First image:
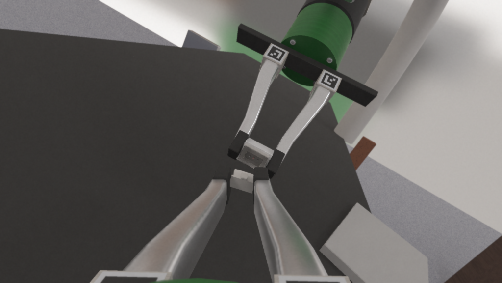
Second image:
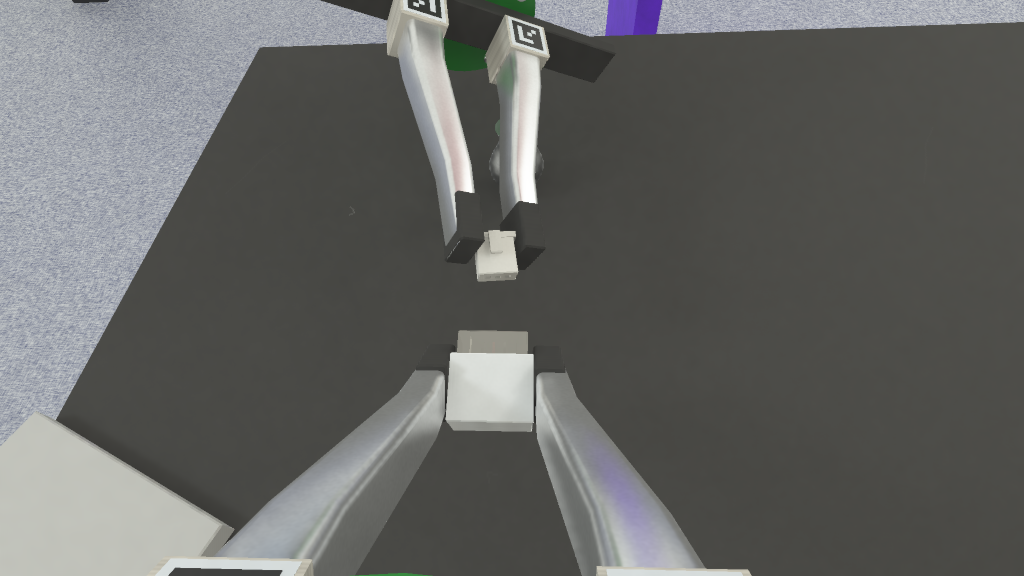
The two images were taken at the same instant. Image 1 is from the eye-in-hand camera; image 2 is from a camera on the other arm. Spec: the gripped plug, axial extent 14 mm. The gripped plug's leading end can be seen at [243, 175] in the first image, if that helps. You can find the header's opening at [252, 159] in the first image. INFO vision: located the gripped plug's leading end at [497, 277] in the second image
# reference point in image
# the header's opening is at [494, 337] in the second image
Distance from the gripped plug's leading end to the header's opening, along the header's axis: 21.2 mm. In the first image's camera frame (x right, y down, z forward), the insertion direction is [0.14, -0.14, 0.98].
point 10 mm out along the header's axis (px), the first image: [250, 162]
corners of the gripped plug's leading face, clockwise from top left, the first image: [234, 168], [254, 174], [251, 182], [232, 176]
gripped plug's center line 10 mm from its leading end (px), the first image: [242, 181]
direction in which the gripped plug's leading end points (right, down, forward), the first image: [0.02, -0.22, 0.98]
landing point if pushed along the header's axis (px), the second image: [495, 344]
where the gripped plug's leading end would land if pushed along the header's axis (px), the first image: [248, 167]
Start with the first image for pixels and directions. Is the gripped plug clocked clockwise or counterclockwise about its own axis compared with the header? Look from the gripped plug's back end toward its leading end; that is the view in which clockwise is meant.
counterclockwise
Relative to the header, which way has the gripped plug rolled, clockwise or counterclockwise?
counterclockwise
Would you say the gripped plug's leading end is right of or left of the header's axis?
left
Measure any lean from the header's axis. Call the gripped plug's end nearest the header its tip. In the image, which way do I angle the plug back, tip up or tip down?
Tip down
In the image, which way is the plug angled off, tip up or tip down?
Tip up
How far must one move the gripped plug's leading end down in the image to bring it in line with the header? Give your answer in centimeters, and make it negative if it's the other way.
-0.57
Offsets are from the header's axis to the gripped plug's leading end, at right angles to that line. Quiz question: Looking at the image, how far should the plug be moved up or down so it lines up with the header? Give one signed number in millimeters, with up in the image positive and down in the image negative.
+5.7 mm
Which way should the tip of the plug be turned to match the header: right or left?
Right
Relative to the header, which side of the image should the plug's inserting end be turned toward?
Right
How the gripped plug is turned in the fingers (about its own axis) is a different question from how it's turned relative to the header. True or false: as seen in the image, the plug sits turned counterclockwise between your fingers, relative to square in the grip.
False
